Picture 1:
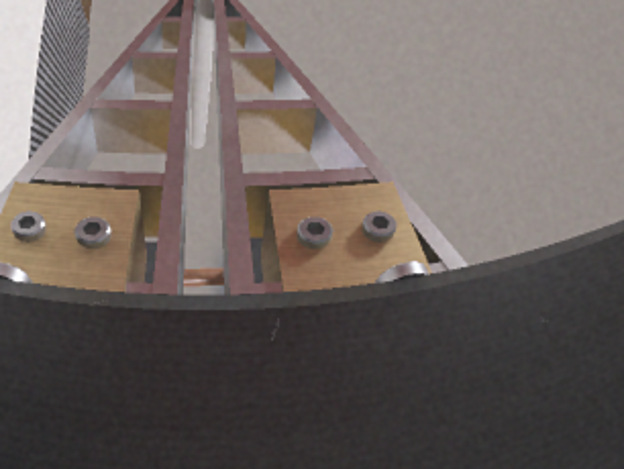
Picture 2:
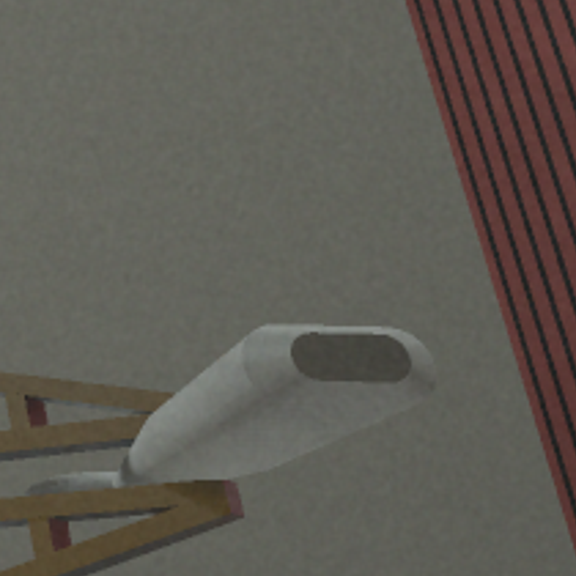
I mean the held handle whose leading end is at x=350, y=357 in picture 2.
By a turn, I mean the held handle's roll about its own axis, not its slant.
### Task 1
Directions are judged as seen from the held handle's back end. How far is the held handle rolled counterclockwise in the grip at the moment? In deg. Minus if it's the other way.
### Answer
+4.9
